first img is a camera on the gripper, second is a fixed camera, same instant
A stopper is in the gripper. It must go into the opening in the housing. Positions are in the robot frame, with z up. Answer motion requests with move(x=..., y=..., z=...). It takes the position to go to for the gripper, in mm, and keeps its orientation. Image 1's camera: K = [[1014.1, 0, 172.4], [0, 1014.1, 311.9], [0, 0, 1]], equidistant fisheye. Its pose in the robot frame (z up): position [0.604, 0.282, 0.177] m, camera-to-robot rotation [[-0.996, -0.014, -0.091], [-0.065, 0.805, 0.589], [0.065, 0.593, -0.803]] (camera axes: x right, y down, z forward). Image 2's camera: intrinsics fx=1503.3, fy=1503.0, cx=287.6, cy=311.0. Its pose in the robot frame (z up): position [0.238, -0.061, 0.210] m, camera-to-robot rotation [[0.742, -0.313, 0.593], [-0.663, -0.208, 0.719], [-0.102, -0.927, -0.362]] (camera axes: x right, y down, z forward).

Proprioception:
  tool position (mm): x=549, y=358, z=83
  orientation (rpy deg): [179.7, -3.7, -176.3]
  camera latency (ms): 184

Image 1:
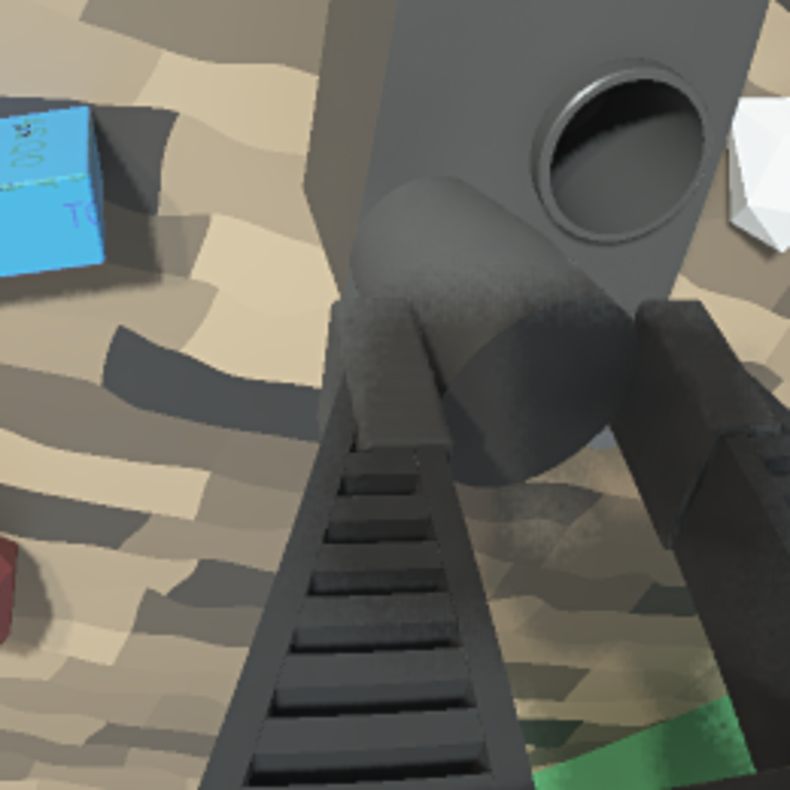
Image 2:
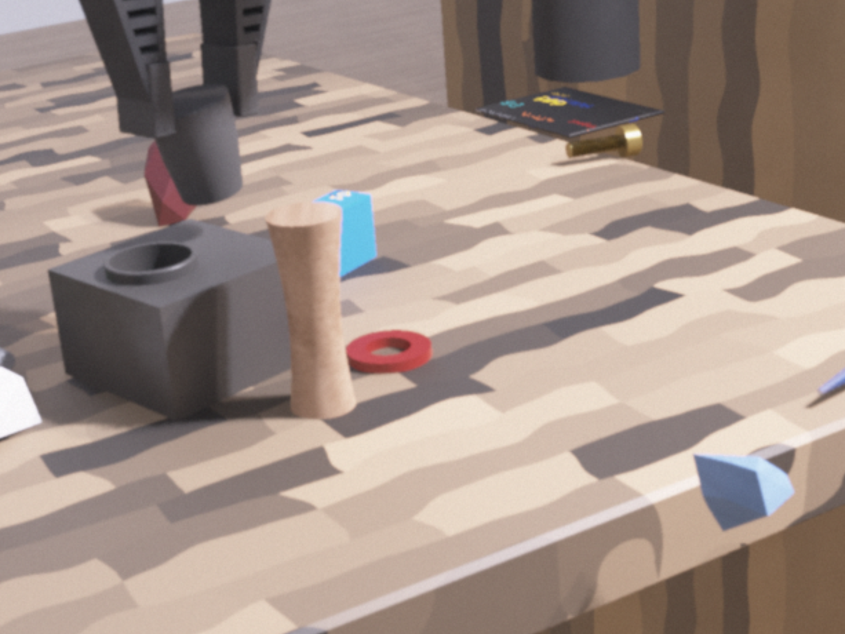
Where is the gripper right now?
x=549, y=358, z=83
